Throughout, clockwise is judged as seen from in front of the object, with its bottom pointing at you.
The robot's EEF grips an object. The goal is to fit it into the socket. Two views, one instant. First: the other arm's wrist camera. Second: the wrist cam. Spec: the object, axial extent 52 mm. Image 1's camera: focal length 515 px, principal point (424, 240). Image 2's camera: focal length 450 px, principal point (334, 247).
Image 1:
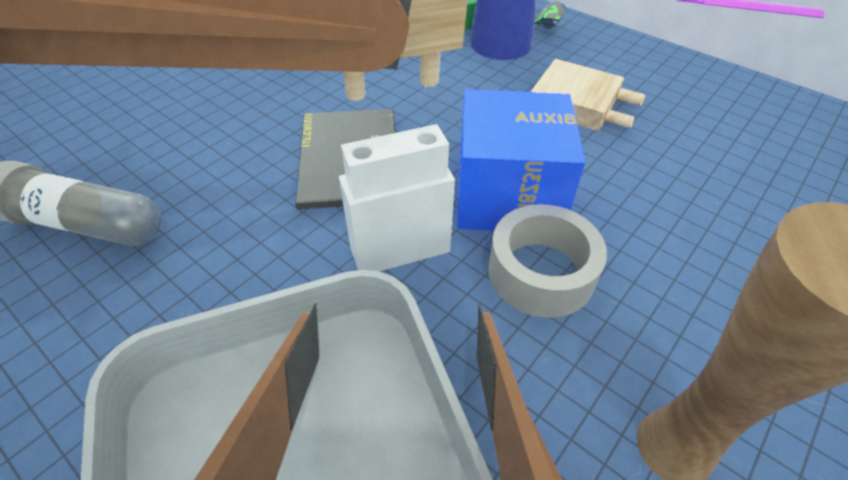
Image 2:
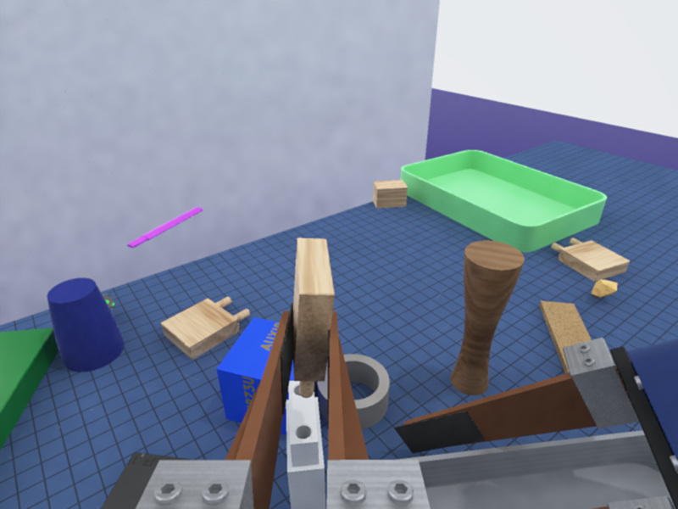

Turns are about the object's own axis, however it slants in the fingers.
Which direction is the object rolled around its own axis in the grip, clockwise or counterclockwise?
Clockwise
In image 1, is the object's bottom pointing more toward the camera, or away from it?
Away
